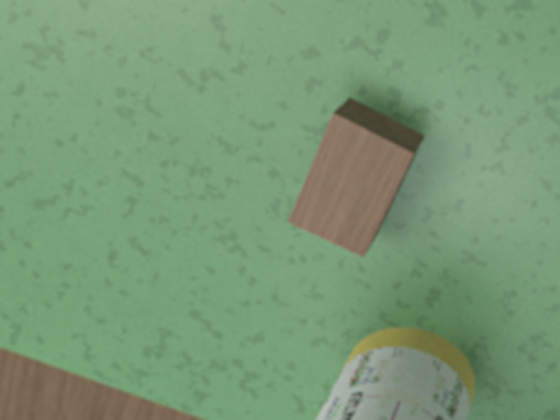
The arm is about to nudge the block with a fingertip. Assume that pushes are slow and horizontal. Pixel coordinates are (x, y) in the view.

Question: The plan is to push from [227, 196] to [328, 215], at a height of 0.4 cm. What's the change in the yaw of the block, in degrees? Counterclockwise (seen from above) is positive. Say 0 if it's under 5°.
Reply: 21
